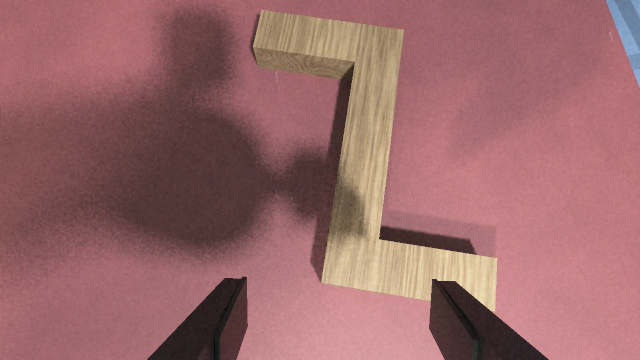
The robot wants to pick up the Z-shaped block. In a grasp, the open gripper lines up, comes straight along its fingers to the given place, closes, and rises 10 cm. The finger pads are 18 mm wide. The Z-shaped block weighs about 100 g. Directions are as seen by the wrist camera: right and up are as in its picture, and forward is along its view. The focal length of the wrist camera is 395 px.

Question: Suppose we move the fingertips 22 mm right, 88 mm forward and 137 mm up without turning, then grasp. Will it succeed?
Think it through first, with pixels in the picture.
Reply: Open fingertips: (316, 3) and (425, 5)
Their height above the table: 48 mm
Way in: clear.
Between the pads: nothing. They close 23 mm short of it.
Answer: No

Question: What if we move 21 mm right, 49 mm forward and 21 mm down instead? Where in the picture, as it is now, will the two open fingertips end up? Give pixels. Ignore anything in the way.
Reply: (313, 314) and (446, 316)

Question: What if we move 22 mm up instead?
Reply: (247, 233) and (430, 235)

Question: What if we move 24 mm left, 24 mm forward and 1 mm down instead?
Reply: (196, 285) and (350, 287)

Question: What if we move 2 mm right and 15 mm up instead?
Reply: (252, 255) and (435, 257)

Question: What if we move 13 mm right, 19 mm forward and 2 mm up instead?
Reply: (291, 280) and (450, 282)

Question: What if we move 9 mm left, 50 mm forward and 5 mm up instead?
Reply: (248, 257) and (380, 259)

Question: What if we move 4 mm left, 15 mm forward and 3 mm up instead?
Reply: (243, 280) and (406, 282)

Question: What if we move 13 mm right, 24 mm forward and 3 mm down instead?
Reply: (292, 290) and (447, 292)
